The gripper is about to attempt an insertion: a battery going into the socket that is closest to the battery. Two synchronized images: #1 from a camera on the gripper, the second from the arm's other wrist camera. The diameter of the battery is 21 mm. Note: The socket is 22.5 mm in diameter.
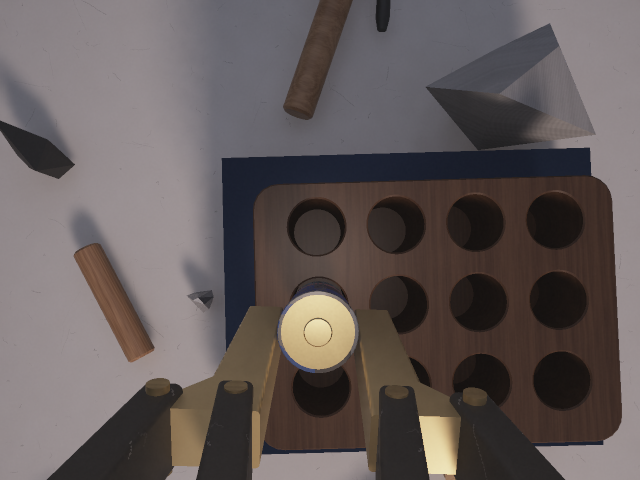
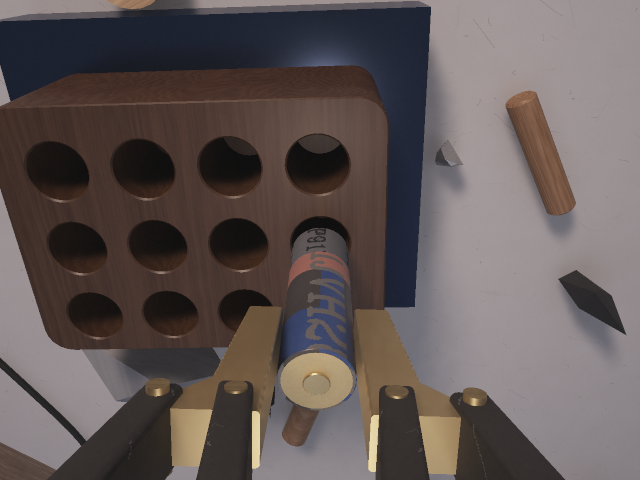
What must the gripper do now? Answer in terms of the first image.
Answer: It's lined up and straight, so push it straight in.

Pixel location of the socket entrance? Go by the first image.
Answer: (318, 306)

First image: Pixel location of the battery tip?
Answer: (318, 308)

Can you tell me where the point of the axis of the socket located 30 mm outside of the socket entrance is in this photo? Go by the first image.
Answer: (318, 314)

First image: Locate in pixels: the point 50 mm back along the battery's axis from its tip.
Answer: (318, 323)

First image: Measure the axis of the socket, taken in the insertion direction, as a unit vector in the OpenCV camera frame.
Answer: [0.00, 0.03, 1.00]

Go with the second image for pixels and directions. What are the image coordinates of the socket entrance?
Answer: (320, 243)

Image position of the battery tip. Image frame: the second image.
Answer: (320, 252)

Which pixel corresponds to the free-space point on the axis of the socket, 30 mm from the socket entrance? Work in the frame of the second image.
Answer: (319, 285)

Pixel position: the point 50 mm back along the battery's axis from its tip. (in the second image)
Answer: (317, 334)

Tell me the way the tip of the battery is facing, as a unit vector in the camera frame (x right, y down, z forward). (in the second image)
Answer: [0.01, -0.46, 0.89]

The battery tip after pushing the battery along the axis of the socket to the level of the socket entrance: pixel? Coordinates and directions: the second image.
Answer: (320, 243)

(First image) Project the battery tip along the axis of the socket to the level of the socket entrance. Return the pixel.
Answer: (318, 306)
